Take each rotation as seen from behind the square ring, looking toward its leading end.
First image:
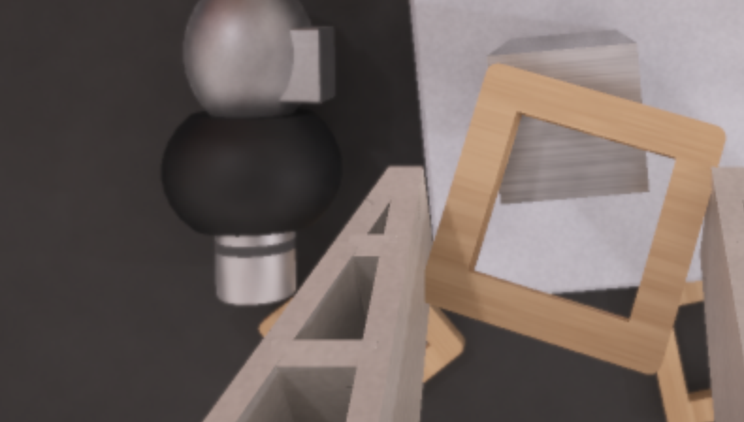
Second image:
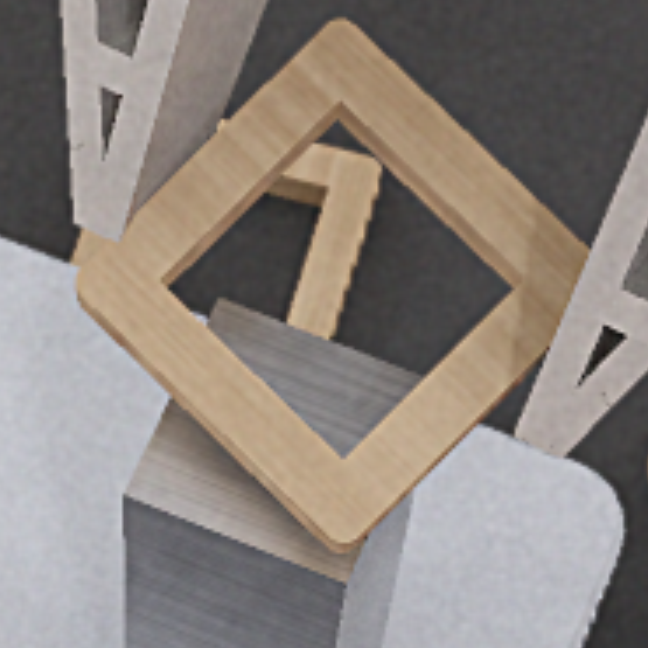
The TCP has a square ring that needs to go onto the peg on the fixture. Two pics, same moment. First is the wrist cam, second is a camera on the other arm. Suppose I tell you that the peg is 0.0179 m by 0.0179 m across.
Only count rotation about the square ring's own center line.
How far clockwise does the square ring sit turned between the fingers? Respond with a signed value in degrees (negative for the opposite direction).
+17
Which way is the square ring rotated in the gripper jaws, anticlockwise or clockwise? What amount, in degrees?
17° clockwise
